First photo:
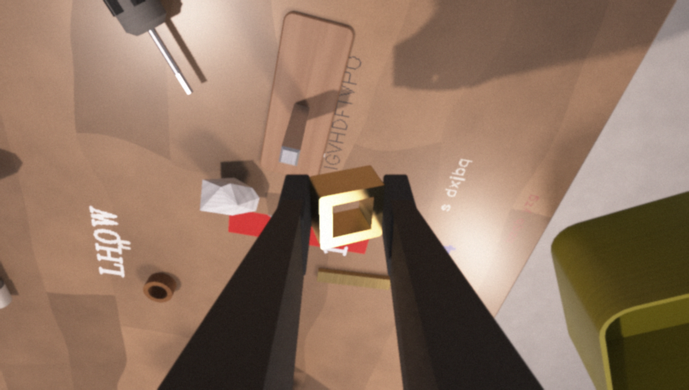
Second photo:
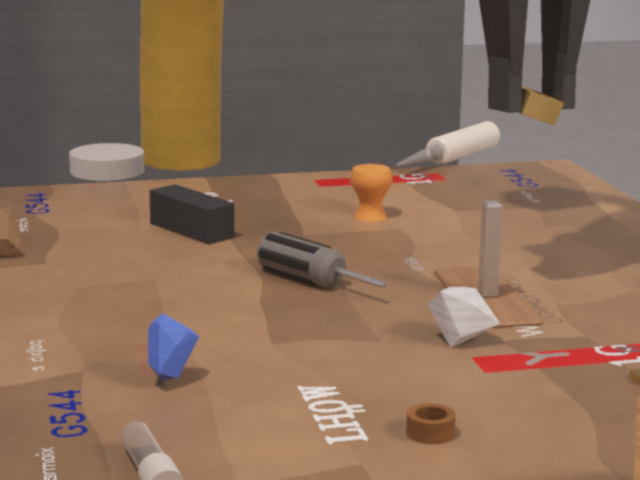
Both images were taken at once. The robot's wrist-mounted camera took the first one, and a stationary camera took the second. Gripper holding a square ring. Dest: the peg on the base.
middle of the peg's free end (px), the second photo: (492, 202)
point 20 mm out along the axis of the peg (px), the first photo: (282, 183)
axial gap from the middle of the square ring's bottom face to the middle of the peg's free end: 38.7 mm
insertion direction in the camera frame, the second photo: [-0.01, 0.95, 0.30]
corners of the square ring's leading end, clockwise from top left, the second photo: (500, 103), (532, 114), (555, 126), (522, 114)
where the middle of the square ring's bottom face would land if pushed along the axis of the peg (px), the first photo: (343, 141)
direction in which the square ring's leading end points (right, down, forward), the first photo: [-0.33, -0.58, 0.74]
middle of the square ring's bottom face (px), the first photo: (340, 196)
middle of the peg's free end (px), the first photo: (289, 157)
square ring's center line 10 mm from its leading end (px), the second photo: (535, 94)

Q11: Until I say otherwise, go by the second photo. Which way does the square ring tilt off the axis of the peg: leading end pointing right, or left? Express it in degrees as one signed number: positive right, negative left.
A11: -19
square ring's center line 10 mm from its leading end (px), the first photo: (351, 215)

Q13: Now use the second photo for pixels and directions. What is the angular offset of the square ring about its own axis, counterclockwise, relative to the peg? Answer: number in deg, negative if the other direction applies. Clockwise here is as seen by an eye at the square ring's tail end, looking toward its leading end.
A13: 14
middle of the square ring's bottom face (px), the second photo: (527, 114)
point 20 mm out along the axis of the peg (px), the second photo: (494, 161)

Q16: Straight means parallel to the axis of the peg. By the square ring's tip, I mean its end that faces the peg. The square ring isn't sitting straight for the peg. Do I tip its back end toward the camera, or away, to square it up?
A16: Toward

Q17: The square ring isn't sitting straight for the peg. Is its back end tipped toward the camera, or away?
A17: Away
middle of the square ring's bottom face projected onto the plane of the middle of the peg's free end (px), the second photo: (523, 193)

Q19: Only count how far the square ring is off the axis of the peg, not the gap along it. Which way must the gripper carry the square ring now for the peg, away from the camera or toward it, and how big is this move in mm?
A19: Toward the camera, 18.0 mm.

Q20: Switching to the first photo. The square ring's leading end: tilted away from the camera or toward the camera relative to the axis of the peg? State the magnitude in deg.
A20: toward, 1°

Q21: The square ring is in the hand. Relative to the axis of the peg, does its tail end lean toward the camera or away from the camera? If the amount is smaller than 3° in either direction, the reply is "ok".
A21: ok
